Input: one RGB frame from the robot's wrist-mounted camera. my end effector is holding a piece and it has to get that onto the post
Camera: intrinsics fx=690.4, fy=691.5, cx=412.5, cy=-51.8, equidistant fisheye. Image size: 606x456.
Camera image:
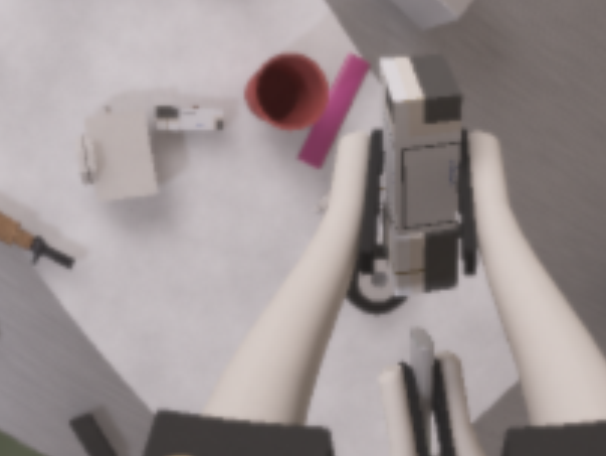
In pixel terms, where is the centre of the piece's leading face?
(419, 265)

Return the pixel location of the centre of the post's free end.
(421, 336)

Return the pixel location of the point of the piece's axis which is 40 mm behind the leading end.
(419, 81)

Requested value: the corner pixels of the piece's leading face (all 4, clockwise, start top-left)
(382, 242), (440, 234), (458, 288), (395, 298)

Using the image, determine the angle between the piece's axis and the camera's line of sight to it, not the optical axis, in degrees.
43°

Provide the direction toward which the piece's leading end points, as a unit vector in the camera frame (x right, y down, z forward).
[0.00, 0.94, 0.35]

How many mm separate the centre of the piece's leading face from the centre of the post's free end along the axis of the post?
20.5 mm

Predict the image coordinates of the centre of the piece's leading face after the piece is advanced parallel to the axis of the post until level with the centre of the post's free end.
(418, 331)

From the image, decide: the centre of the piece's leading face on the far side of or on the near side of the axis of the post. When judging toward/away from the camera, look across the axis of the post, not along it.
Far side

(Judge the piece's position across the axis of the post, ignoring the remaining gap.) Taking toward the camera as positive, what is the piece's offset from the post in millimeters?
-1.3 mm

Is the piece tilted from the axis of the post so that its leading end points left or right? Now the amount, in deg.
0°

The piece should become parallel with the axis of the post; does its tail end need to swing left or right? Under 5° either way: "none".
none

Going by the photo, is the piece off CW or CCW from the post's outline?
It's off 15° CW.

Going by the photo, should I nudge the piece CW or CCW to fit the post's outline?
Nudge it 15° CCW.

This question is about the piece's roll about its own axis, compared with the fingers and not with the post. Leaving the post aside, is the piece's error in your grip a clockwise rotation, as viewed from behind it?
No

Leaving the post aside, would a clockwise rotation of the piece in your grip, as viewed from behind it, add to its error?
No
